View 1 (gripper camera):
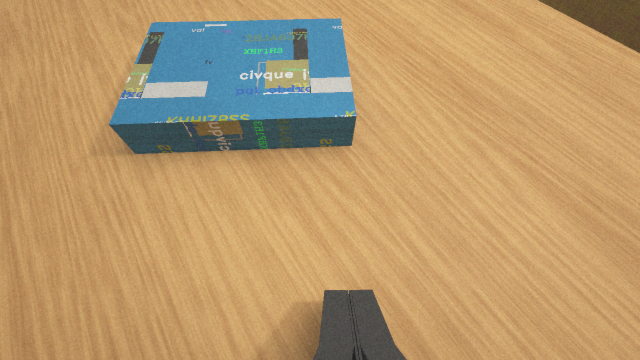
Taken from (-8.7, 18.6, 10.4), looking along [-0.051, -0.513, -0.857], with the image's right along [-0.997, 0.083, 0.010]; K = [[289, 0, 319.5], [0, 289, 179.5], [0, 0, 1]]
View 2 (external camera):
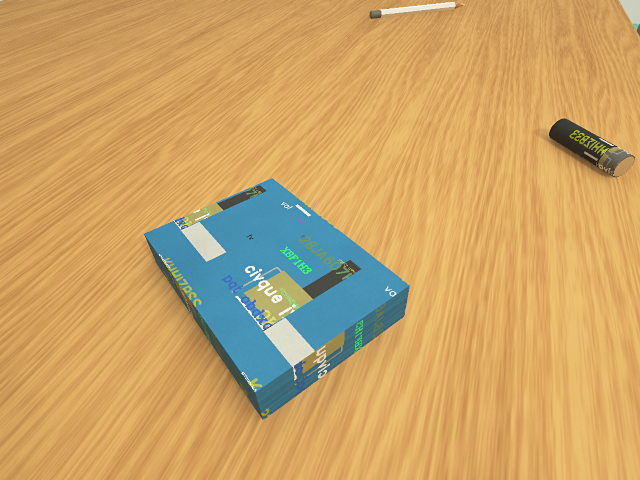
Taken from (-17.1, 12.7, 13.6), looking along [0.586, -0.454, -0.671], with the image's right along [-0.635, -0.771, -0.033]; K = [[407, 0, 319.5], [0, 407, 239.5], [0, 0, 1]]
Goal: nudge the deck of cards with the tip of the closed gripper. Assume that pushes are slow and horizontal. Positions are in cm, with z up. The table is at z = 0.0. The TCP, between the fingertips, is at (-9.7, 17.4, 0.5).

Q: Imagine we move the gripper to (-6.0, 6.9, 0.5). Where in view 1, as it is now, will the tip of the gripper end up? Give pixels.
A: (244, 84)

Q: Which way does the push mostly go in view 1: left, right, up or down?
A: up

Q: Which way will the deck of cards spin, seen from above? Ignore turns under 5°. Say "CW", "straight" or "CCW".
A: straight
